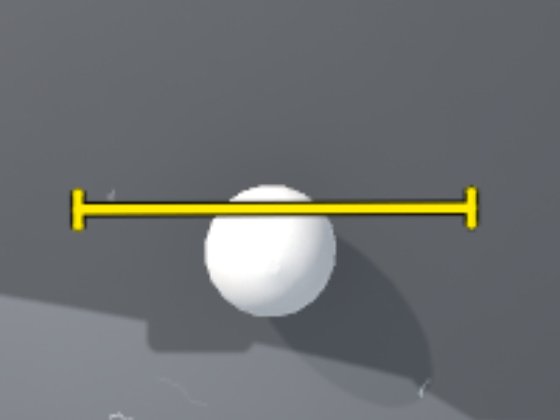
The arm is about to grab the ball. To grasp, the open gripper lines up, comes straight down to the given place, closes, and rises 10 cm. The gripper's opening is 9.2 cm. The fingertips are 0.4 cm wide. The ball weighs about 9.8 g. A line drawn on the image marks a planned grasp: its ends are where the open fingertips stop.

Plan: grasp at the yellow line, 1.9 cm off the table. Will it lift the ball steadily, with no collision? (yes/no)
no
